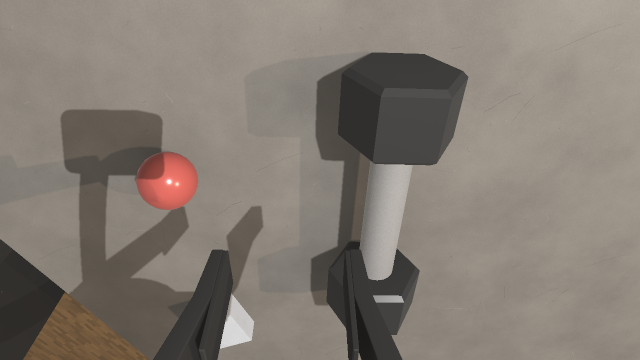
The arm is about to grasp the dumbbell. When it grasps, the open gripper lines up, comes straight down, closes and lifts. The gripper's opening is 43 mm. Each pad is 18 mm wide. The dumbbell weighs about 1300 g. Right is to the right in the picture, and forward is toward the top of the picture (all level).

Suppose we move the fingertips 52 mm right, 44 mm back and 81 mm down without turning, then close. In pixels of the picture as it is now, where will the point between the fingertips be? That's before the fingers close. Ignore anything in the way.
(383, 217)

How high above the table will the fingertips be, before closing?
35 mm

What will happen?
It slips out of the fingers as they lift.

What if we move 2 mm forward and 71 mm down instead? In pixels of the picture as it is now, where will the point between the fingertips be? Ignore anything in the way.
(294, 161)

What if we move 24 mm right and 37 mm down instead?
(343, 205)

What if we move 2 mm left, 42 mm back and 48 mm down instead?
(292, 254)

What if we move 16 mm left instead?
(245, 266)

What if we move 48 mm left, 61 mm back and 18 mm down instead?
(198, 326)

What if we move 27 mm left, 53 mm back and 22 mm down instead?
(239, 308)

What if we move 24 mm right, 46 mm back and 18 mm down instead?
(343, 304)

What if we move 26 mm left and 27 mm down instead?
(231, 220)
